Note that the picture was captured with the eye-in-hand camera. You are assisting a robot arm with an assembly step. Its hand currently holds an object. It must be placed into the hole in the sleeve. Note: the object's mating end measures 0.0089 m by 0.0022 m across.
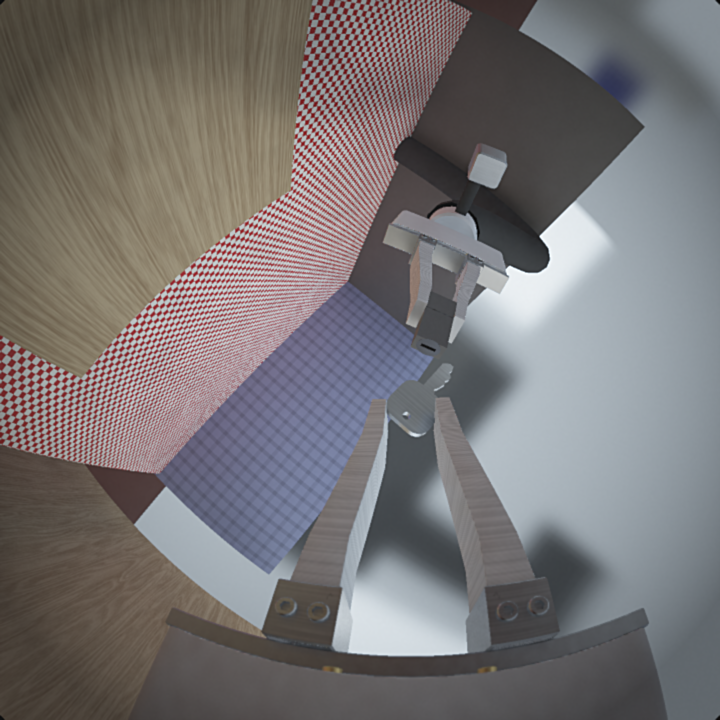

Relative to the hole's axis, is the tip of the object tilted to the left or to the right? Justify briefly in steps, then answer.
Tip at x=450, y=366
30 mm back along its center line: x=421, y=399
If it were straight, that would be at x=439, y=411
The difference has a component of 20.6 px to the left
At about 1.92 px/mm, that's 20.6 / 1.92 = 10.7 mm
Its rear end leans asin(10.7 / 30) = 21° that way, so its tip points to the right
Answer: Right
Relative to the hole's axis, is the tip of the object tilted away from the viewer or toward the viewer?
Away
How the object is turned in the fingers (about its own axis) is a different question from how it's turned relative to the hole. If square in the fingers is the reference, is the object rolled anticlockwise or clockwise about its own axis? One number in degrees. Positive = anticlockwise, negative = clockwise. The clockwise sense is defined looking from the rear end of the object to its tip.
-21
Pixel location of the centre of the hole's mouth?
x=428, y=347
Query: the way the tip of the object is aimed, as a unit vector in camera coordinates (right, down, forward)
[0.66, -0.55, 0.50]
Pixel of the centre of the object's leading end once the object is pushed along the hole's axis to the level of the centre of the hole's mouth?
x=453, y=355
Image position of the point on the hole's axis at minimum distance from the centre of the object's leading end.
x=425, y=358
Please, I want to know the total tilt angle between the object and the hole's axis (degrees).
22 deg
